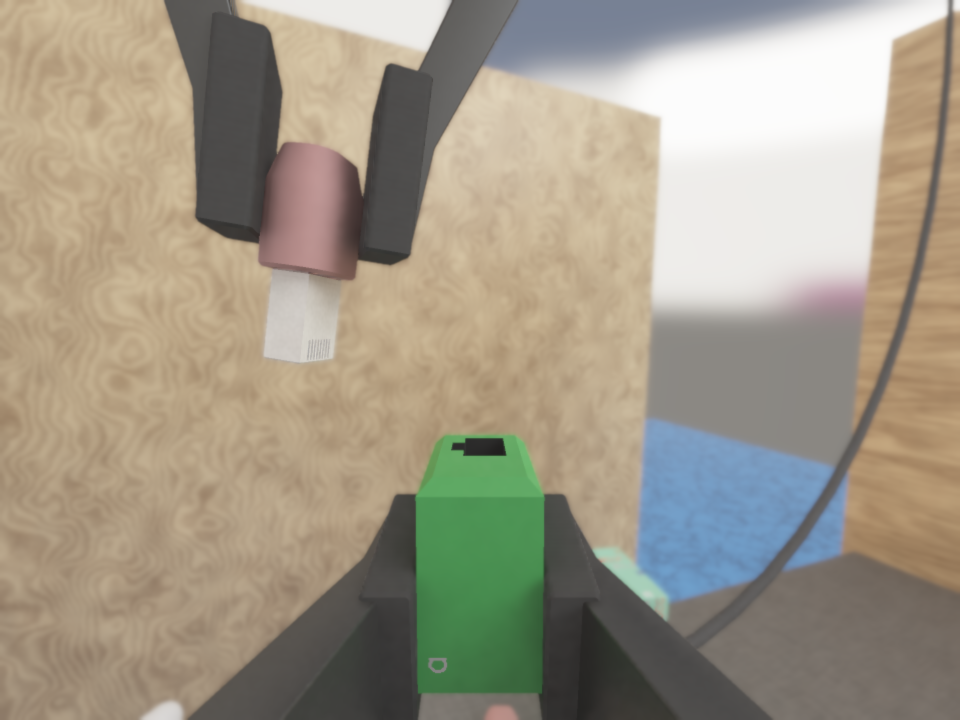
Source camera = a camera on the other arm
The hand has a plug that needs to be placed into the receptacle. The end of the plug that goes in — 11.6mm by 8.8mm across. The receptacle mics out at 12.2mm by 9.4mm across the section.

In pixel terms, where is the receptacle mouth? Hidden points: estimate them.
[484, 446]

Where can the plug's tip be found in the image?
[300, 359]

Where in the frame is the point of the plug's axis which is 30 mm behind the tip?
[318, 186]

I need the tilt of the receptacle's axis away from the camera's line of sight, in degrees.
75°

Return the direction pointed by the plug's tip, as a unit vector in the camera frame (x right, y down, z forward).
[-0.14, 0.99, 0.09]

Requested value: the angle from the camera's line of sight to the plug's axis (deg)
83°

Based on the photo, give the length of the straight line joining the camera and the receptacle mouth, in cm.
8.8 cm

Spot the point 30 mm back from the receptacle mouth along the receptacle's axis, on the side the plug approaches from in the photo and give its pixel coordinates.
[484, 275]

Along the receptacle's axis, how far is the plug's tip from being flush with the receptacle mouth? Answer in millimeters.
15.5 mm

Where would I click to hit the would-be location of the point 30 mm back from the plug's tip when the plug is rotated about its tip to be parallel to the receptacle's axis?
[294, 184]

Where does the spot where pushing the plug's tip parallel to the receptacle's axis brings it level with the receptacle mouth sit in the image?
[302, 445]

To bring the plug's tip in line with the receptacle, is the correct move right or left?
right

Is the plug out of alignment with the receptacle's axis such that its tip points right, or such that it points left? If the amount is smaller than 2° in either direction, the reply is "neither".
left

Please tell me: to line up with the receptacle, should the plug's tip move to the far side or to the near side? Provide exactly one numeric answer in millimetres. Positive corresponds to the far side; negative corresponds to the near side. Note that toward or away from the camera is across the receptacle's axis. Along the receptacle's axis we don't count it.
-6.3

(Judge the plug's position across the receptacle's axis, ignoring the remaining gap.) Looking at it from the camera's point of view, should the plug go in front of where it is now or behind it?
front

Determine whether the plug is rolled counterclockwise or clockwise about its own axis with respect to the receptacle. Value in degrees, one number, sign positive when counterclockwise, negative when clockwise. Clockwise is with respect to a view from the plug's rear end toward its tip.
-10
